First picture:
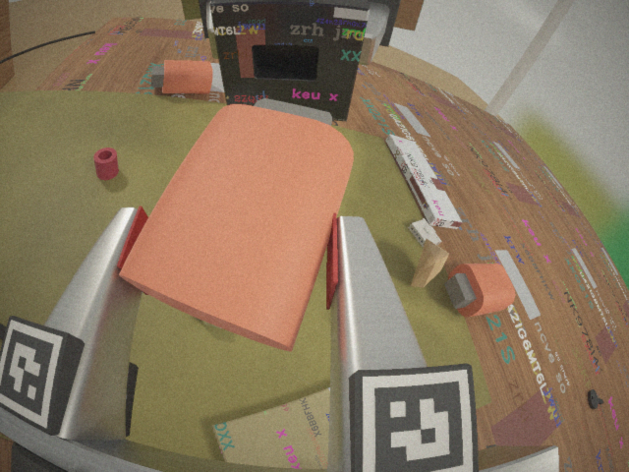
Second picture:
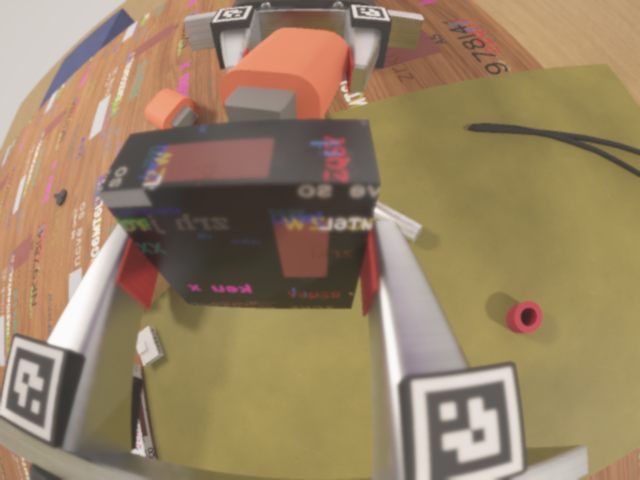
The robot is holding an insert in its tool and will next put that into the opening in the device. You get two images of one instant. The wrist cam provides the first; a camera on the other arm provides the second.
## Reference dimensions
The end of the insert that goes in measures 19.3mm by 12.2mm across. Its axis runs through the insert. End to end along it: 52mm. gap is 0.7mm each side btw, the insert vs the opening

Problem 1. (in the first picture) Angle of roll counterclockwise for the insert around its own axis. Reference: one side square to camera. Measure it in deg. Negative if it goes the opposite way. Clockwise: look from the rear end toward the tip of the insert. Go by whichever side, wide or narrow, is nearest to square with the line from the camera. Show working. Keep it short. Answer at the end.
Across its tip, its midline runs from (265, 113) to (328, 128)
Square to the camera, that would run from (266, 106) to (325, 136)
So it's rolled about 20° counterclockwise
Final answer: 20
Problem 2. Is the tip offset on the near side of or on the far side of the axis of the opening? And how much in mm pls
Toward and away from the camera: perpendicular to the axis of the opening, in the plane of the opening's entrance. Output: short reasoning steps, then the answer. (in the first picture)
The first picture: tip at (296, 120), opening at (285, 63)
The second picture: tip at (253, 123), opening at (259, 199)
Let g be the gap along the axis, d the offset away from the first picture's camera, and s the offset to the right in the first picture
s ≈ 5.5 mm
In the first picture it looks 14.4 mm out along the axis: 0.55 g + 0.84 d - 0.04 s = 14.4
In the second picture it looks 21.9 mm out along the axis: 0.76 g - 0.61 d - 0.22 s = 21.9
Solving: g = 29.1 mm, d = -1.6 mm
Final answer: 1.6 mm to the near side
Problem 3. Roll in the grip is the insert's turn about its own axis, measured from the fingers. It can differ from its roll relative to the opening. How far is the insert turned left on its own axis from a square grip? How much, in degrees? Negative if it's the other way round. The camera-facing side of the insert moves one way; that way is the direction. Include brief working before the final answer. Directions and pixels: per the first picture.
Across its tip, its midline runs from (265, 113) to (328, 128)
Square in the fingers, that would run from (265, 113) to (328, 128)
So it's rolled about 0°
Final answer: 0
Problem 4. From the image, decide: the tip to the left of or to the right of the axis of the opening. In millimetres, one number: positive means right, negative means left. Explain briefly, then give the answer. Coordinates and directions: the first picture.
Tip at (296, 120), opening at (285, 63)
Gap along the axis ≈ 29.0 mm
Pushed straight in, it lands at (302, 61)
Its miss has a component of 17.0 px right
Scale that way ≈ 3.1 px/mm
Offset = 17.0 / 3.1 = 5.5 mm
Final answer: 5.5
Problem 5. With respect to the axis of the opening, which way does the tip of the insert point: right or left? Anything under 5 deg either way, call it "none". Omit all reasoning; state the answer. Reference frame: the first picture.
right
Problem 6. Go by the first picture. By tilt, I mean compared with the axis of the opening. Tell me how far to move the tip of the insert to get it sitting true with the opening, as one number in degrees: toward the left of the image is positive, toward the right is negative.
16°
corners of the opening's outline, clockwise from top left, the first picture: (252, 45), (318, 47), (315, 80), (255, 78)
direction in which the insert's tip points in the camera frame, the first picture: [0.30, -0.85, 0.43]
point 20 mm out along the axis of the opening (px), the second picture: (269, 144)
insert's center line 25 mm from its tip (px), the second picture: (283, 84)
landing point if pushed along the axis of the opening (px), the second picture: (235, 196)
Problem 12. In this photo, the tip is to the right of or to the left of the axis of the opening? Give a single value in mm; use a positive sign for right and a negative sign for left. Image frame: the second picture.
-5.6
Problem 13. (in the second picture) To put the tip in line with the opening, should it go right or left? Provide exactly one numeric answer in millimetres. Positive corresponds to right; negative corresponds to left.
5.6
